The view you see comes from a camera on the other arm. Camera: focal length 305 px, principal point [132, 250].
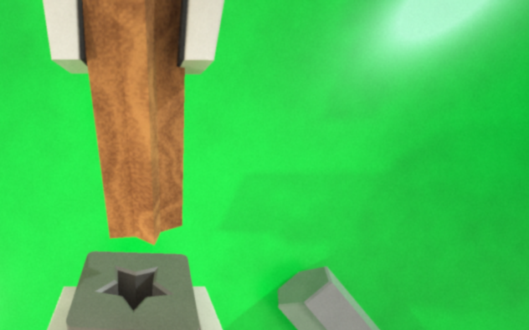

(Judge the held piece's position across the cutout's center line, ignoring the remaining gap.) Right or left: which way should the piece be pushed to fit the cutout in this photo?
It should be pushed to the left.
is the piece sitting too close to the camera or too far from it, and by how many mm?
too close to the camera, 2.4 mm
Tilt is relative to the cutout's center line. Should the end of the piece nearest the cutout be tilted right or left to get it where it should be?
left
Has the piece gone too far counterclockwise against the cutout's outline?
Yes
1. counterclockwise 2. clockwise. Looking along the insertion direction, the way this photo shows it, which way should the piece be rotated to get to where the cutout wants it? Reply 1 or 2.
2
